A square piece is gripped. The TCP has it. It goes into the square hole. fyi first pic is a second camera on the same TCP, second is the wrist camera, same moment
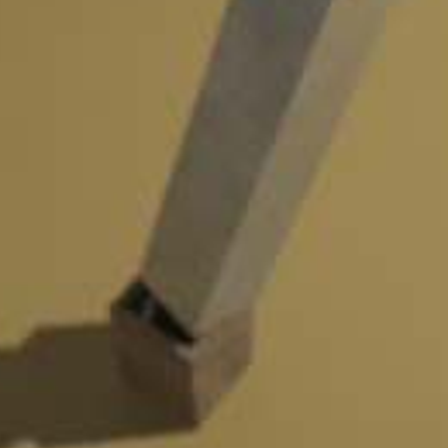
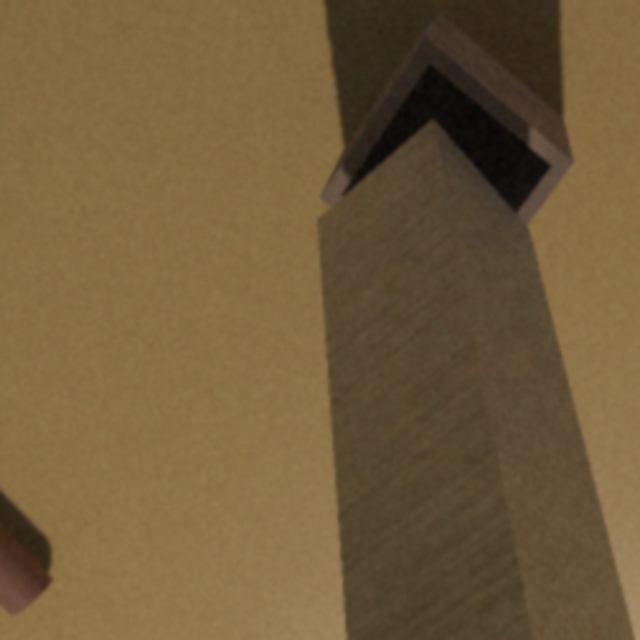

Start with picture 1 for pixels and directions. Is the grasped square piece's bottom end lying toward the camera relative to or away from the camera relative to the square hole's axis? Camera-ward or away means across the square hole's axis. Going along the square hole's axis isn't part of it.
toward
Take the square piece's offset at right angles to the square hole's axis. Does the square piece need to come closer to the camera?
No.
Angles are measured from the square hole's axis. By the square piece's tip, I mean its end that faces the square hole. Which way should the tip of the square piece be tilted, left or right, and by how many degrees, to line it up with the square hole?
Right, 16.8 degrees
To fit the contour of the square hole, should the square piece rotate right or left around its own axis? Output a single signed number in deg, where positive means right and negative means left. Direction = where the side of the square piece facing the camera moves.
13.0
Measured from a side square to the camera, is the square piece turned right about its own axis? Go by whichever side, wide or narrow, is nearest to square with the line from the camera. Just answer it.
no
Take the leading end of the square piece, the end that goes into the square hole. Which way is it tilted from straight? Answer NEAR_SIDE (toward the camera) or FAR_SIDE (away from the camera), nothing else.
NEAR_SIDE
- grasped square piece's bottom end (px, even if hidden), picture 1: [196, 290]
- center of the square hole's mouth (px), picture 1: [181, 296]
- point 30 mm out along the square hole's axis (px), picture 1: [171, 169]
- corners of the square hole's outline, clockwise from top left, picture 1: [173, 247], [241, 288], [189, 349], [120, 305]
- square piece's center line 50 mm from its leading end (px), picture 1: [305, 17]
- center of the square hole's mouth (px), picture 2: [446, 180]
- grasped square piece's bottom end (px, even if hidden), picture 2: [424, 220]
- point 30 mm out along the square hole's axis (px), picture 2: [432, 268]
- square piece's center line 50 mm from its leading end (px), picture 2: [491, 628]
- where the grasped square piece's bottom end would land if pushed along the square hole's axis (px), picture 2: [426, 209]
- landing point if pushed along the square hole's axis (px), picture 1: [197, 306]
